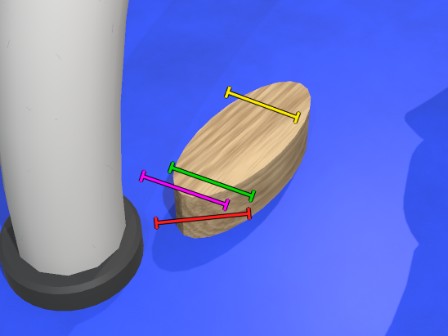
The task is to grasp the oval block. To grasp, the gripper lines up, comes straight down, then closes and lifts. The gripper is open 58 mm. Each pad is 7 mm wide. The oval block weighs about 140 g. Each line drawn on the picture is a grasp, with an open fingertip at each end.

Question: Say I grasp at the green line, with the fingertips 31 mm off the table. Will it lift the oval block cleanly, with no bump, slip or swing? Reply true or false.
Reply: true
